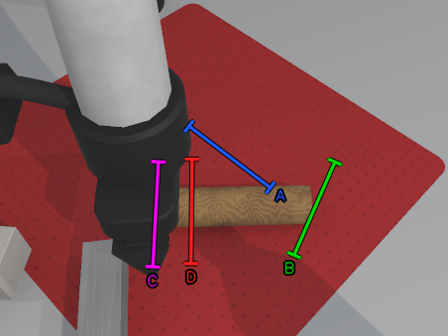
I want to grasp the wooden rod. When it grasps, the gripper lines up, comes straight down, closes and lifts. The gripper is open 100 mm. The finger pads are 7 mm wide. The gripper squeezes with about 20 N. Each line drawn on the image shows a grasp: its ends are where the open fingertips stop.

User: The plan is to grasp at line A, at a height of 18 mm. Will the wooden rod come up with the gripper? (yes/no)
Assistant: no
